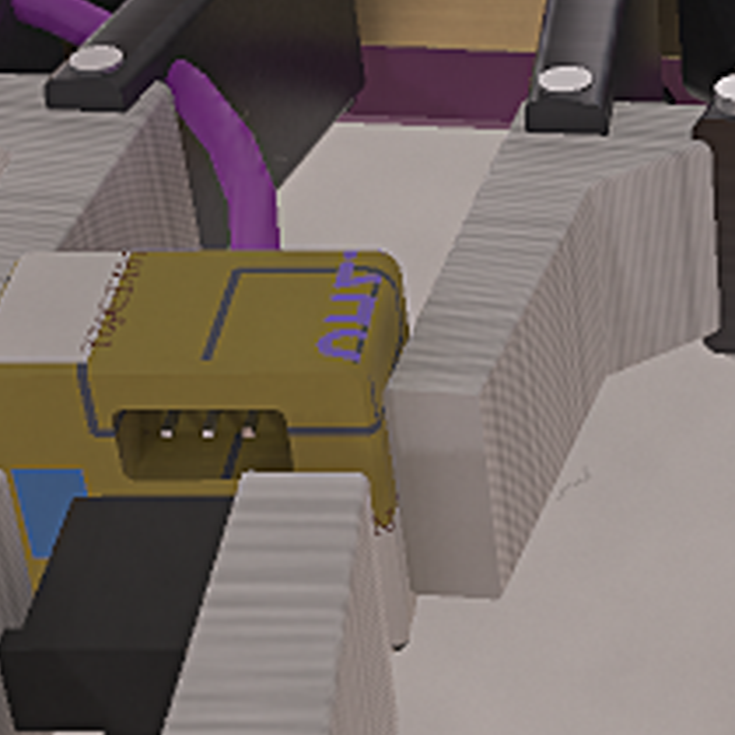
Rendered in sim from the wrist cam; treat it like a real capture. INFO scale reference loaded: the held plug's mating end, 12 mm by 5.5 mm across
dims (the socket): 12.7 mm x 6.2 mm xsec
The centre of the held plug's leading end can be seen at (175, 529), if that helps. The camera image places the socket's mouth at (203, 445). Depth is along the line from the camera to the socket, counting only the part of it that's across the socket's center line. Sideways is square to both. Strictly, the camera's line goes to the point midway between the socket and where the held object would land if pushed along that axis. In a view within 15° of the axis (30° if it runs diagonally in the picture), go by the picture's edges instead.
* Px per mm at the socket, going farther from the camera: 11.0
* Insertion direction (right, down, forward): [0.03, -0.63, 0.77]
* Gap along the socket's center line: 29.4 mm
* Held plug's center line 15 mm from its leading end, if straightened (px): (123, 684)
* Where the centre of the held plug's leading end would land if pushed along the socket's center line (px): (259, 279)

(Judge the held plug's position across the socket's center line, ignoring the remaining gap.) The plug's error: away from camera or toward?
Toward the camera.

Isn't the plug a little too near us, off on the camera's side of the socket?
Yes

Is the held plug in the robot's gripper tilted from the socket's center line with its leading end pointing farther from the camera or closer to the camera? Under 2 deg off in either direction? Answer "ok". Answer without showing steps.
ok

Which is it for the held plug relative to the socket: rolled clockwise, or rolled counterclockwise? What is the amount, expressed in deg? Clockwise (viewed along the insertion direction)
0 deg

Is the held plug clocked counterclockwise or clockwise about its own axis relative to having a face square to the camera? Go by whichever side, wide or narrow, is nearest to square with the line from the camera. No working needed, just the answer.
Counterclockwise
